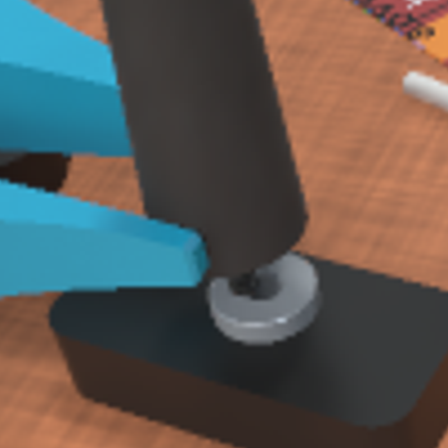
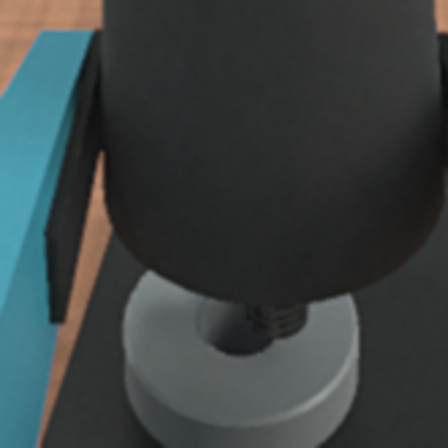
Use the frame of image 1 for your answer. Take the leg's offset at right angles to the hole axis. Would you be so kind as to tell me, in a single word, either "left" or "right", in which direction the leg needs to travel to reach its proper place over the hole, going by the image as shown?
right
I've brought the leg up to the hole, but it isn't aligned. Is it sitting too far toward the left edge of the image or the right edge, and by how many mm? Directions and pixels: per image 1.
The left edge, 3.7 mm
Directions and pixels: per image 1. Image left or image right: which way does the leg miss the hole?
Image left
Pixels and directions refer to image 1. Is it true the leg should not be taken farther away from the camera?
No
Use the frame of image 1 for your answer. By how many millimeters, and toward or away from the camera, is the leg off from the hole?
1.9 mm toward the camera.
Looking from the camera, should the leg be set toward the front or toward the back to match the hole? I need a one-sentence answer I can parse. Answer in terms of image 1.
It should be set toward the back.
